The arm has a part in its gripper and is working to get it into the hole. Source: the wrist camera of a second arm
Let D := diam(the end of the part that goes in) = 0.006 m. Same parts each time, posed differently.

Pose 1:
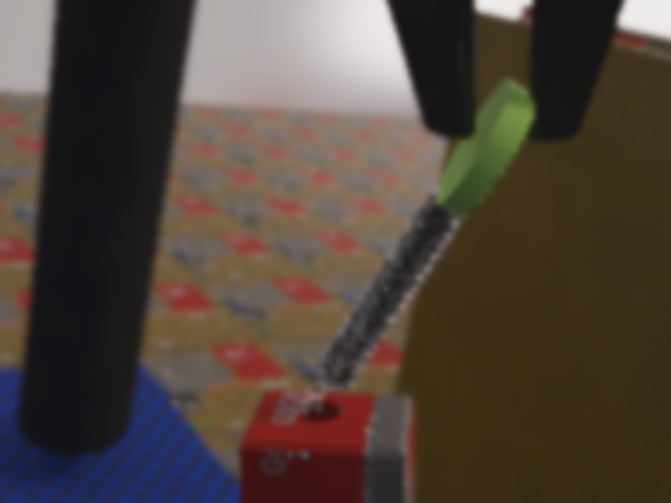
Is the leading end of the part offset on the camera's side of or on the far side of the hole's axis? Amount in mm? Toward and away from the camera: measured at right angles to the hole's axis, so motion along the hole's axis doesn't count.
far side, 2.3 mm
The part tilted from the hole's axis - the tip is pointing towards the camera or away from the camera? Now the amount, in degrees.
away, 7.1°
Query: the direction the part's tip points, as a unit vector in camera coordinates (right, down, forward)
[-0.50, 0.82, 0.26]

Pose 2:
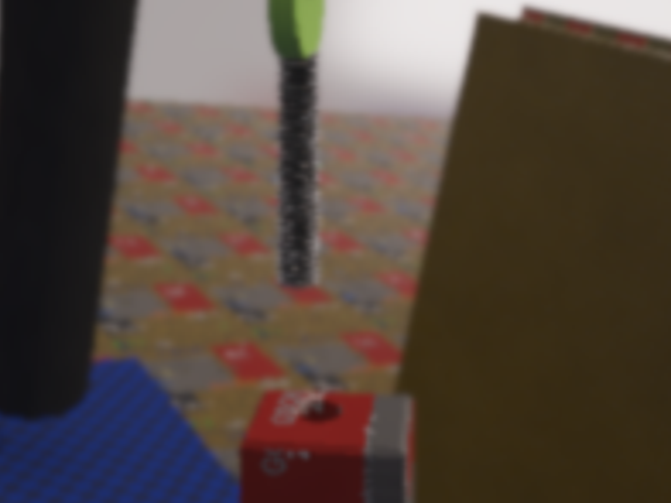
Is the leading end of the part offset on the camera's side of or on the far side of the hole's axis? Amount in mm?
camera's side, 2.1 mm
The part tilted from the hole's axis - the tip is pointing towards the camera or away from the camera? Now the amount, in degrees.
towards, 1.0°
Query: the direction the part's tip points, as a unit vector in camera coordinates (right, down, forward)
[-0.01, 0.99, 0.16]
